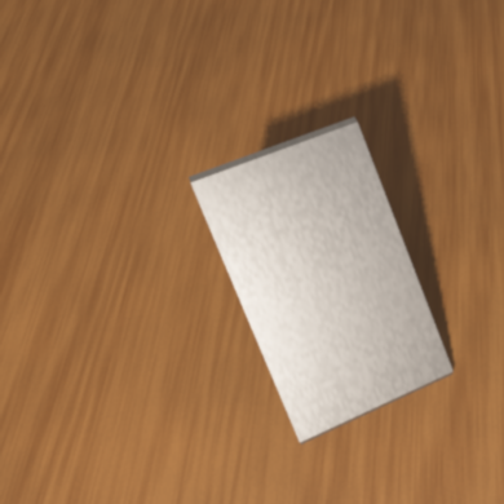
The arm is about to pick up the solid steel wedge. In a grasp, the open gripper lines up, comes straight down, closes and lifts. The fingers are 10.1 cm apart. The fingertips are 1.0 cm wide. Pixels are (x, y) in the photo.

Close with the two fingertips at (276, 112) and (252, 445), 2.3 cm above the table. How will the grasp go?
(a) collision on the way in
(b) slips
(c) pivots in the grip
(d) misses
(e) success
b
